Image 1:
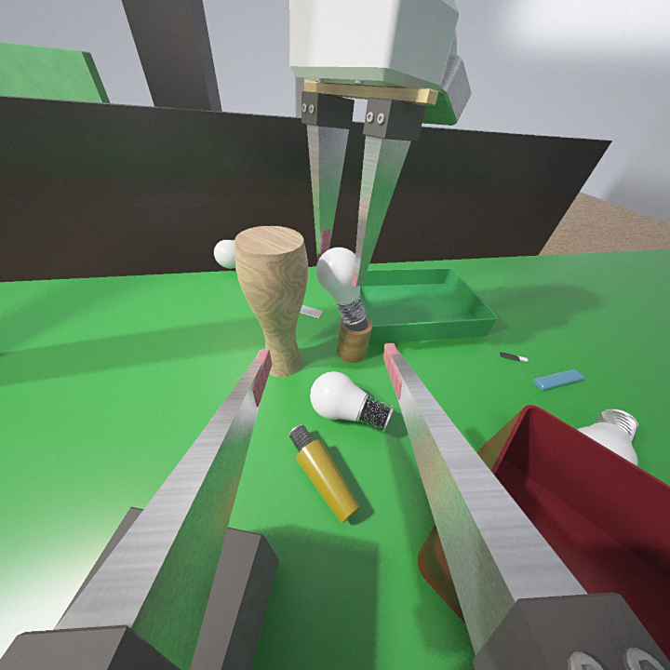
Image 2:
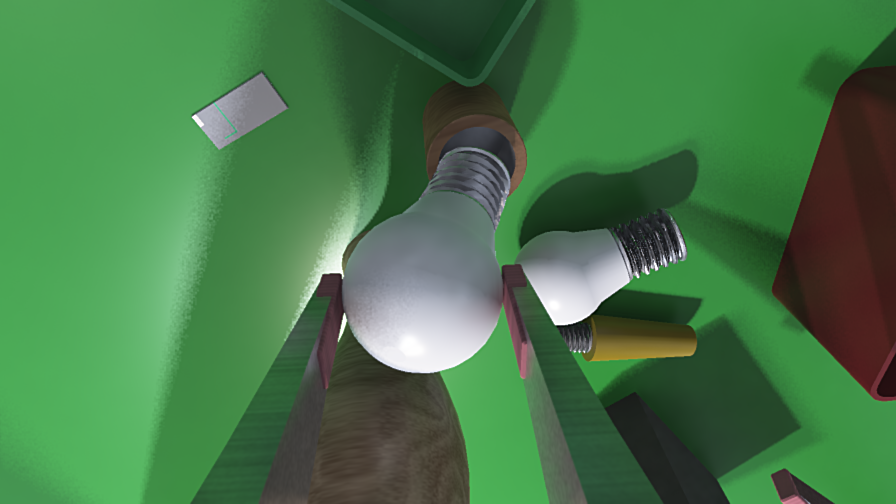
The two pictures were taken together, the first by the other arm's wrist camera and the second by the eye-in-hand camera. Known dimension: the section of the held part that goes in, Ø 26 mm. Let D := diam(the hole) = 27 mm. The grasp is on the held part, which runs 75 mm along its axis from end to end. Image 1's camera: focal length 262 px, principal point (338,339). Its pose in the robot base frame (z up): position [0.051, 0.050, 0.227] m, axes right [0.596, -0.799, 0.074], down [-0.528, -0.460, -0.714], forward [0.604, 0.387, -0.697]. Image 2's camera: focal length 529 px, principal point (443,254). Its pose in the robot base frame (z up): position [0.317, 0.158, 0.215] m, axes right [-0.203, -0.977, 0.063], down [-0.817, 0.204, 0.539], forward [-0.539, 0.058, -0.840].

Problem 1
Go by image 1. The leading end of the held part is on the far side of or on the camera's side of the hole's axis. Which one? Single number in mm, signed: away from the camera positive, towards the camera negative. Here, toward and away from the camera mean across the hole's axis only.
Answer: 0
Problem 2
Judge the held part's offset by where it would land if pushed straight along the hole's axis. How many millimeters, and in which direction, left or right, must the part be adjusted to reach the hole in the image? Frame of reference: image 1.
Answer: 2 mm, right
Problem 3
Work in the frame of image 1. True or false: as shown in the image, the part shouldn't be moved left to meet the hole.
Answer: True
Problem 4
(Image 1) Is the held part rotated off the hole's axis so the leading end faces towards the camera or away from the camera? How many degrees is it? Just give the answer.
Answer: towards, 5 deg
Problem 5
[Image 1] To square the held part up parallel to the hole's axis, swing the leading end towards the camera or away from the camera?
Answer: away
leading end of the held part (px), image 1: (354,318)
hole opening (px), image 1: (356,323)
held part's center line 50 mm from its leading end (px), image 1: (340,275)
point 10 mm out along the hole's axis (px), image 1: (357,315)
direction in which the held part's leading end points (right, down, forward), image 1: [0.31, 0.77, 0.56]
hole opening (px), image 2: (477,164)
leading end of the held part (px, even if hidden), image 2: (474,177)
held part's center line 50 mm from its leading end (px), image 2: (427,281)
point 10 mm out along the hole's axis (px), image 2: (480,176)
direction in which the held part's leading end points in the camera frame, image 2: [0.30, -0.67, 0.68]
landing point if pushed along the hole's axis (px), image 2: (472,169)
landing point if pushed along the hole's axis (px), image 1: (354,322)
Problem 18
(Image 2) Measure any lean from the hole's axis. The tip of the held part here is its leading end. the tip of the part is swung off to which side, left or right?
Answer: right
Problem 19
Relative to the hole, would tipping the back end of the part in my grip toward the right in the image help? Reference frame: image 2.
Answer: Yes
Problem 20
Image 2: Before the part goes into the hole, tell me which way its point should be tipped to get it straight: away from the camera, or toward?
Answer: Away
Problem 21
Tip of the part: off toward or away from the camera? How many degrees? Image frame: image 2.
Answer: Toward, 5°
